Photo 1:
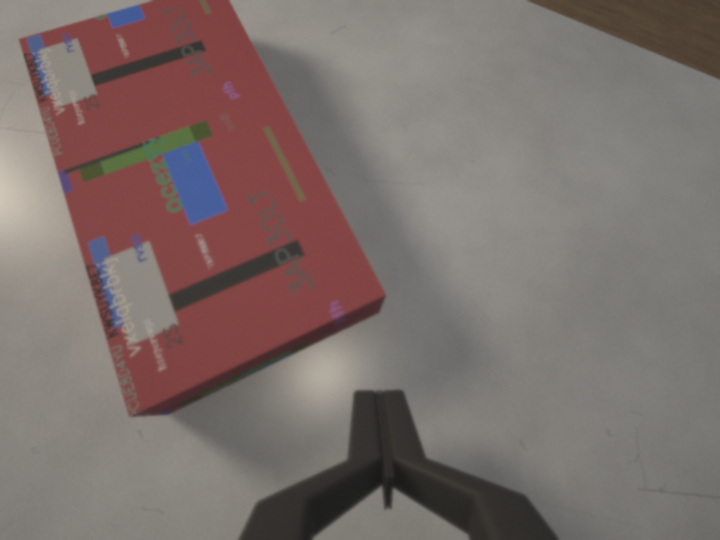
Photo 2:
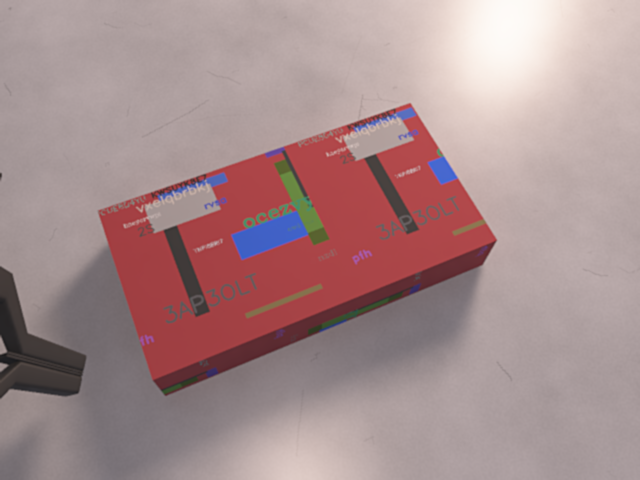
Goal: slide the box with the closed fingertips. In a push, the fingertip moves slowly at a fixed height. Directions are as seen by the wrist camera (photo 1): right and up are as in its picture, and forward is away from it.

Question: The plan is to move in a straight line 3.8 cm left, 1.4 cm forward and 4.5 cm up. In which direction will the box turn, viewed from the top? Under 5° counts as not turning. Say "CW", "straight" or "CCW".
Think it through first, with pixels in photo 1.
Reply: The push goes from (378, 404) to (259, 249).
In photo 1, it goes mostly up.
The center of mass is at (196, 174). Projected to the push's height, it's at (192, 167).
The push's line passes through the center of mass.
Pushing up, through the center of mass, slides it with almost no turn.
Answer: straight

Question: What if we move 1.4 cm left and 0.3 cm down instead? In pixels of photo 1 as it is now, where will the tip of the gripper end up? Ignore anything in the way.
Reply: (330, 412)
